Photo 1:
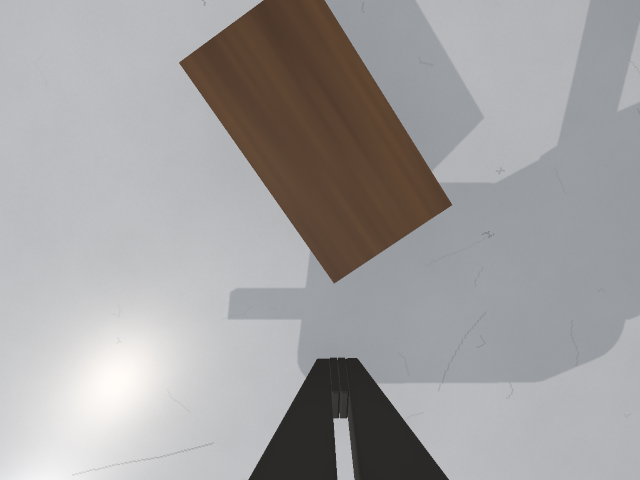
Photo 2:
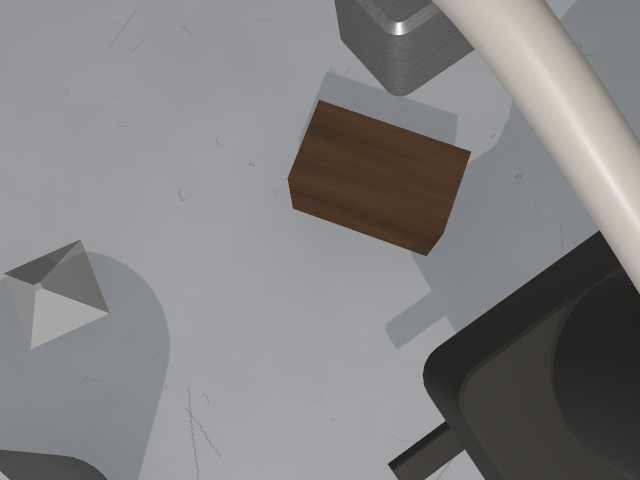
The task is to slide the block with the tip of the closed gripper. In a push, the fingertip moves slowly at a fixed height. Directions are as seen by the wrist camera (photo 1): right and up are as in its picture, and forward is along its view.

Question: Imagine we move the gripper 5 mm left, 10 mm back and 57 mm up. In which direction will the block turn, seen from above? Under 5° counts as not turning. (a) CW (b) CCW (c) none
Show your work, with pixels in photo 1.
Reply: The push goes from (336, 369) to (322, 194).
In photo 1, it goes mostly up.
The center of mass is at (318, 141).
The push's line passes through the center of mass.
Pushing up, through the center of mass, slides it with almost no turn.
Answer: c
